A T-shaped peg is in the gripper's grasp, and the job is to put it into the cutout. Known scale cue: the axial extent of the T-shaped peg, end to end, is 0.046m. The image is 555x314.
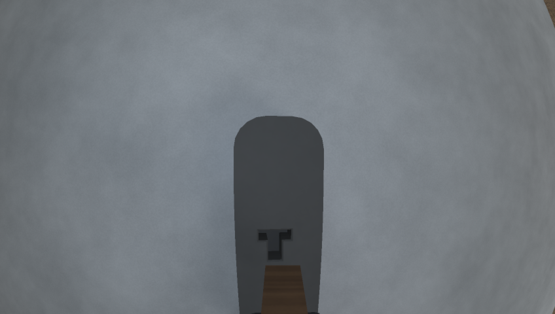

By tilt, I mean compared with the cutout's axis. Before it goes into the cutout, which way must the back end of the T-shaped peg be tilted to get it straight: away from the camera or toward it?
The back end must be tilted 4° toward the camera.
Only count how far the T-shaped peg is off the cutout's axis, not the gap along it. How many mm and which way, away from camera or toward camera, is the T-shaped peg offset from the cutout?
9.9 mm away from the camera.
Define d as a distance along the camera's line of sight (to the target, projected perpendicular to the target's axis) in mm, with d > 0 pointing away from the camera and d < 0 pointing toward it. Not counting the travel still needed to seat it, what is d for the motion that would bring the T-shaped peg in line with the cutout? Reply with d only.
-9.9
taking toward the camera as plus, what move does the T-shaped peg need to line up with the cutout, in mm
+9.9 mm
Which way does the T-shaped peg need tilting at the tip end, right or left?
Left
